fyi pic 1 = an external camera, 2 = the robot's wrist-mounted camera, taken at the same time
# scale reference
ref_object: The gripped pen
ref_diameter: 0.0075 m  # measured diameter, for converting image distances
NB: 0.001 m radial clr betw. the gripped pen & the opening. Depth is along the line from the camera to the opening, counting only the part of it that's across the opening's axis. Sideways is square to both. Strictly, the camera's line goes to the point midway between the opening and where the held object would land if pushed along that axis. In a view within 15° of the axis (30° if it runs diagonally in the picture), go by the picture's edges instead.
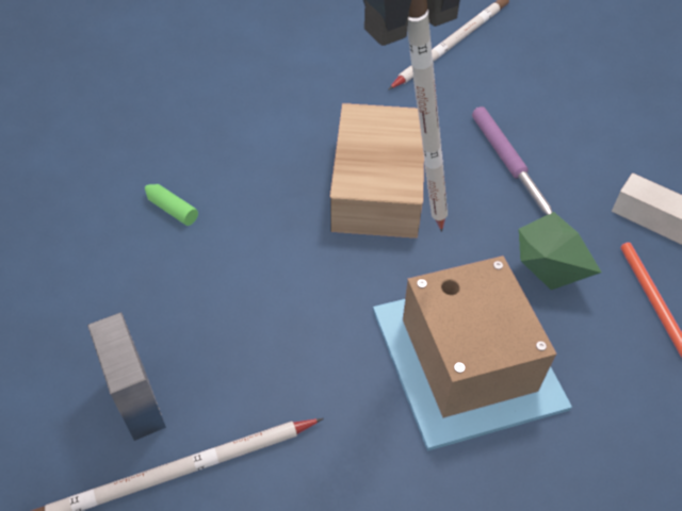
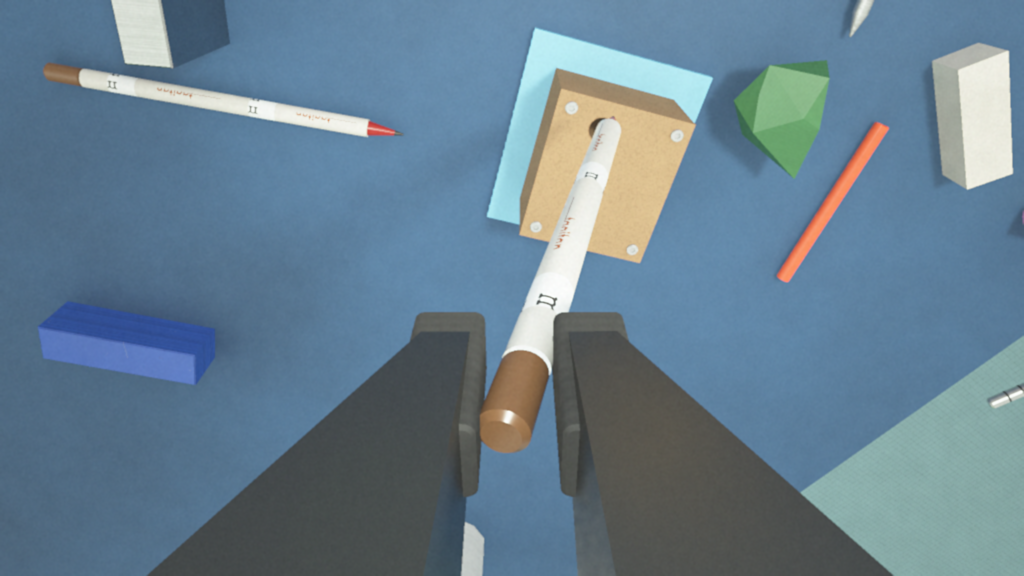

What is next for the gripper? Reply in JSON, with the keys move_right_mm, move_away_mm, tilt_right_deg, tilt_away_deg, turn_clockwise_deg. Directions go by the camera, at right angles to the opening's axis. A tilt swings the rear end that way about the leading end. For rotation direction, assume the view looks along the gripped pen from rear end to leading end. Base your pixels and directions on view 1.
{"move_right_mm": 9.7, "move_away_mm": -9.2, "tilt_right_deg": 9, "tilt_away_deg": 9, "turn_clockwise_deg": 0}
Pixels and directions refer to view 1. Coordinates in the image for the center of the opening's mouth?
(450, 287)
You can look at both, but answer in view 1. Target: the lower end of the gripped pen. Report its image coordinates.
(441, 231)
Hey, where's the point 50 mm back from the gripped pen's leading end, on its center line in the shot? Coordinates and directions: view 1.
(434, 168)
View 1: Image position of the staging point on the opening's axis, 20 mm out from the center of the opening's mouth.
(455, 263)
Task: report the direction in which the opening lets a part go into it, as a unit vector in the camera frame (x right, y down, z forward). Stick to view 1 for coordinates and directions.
[-0.01, 0.61, 0.79]
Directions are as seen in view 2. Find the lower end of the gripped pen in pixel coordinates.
(613, 117)
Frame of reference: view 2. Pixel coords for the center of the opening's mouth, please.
(601, 130)
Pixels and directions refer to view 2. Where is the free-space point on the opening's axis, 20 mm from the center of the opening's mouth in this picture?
(607, 147)
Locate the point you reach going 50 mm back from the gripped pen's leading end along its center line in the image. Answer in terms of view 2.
(594, 169)
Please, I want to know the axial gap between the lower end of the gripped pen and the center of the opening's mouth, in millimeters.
30.4 mm
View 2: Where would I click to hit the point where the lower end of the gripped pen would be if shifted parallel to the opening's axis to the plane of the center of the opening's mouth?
(602, 94)
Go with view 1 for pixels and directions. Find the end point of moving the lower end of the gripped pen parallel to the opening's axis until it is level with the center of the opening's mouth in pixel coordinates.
(434, 269)
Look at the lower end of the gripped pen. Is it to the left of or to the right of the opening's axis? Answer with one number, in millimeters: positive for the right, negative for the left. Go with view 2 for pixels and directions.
5.6
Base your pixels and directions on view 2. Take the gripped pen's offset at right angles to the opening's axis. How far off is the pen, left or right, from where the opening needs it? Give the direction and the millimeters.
5.6 mm right
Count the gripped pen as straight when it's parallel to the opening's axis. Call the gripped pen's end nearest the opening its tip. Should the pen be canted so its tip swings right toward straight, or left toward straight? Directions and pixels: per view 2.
Left
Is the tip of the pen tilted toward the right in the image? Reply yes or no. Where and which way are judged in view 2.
yes
